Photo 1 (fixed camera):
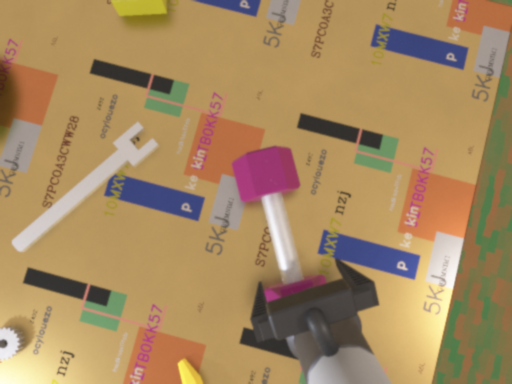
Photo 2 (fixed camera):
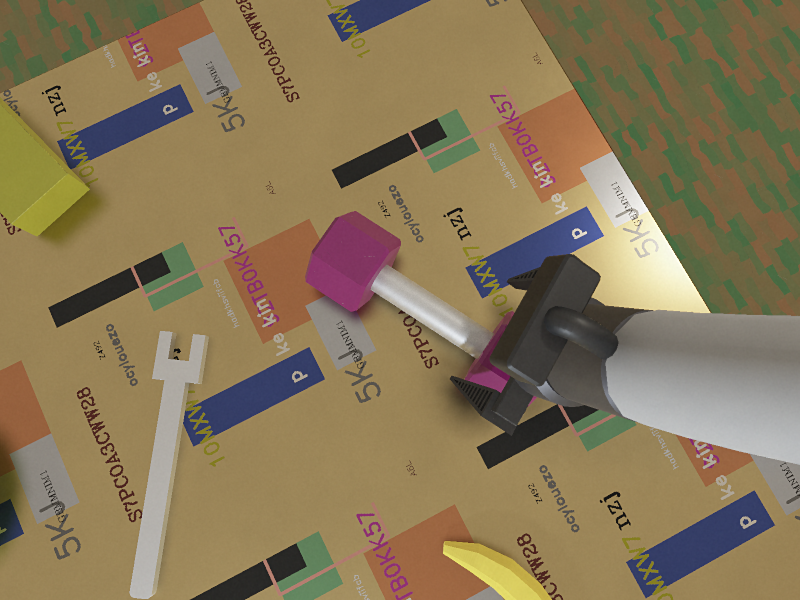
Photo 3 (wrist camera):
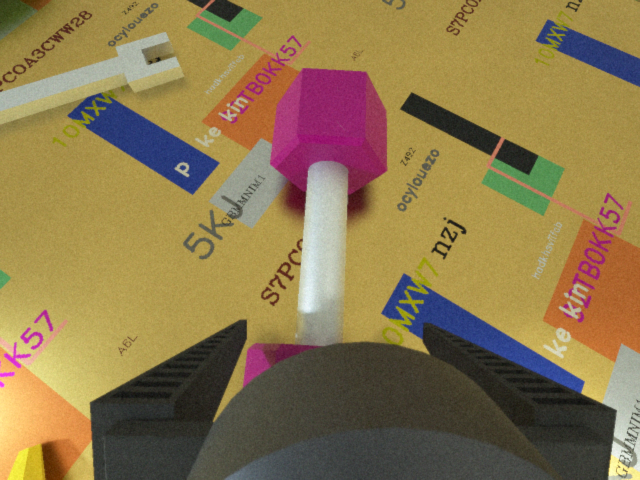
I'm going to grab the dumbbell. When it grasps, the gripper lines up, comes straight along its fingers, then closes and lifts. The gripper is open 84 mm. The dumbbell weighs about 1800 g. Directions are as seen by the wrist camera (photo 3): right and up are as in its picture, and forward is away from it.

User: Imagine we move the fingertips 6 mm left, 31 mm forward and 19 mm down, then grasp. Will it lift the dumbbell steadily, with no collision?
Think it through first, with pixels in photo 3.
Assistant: Open fingertips: (249, 347) and (396, 349)
Their height above the table: 7 mm
Way in: clear.
The fingers overlap it by 63 mm from their tips.
Width at the pads: 71 mm
Once gripped, the pads press on it head-on.
Weight: about 1800 g
Center of mass: (323, 251)
That's more twist than the pads can resist.
Answer: No.

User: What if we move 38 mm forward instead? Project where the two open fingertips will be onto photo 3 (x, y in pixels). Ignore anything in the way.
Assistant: (261, 311) and (402, 314)

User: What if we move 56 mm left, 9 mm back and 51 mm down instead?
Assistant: (118, 449) and (306, 451)

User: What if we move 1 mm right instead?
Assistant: (248, 329) and (424, 332)
